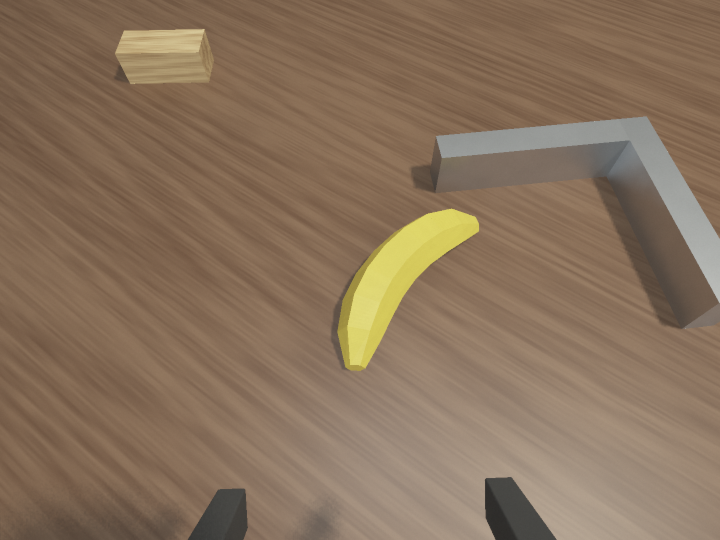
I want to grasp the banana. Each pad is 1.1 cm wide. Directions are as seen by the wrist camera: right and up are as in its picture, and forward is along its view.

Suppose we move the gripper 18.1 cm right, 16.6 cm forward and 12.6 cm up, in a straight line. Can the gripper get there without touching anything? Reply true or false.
true

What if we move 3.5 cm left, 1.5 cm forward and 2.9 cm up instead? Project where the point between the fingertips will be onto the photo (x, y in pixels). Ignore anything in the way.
(243, 376)

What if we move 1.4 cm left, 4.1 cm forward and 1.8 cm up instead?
(322, 392)
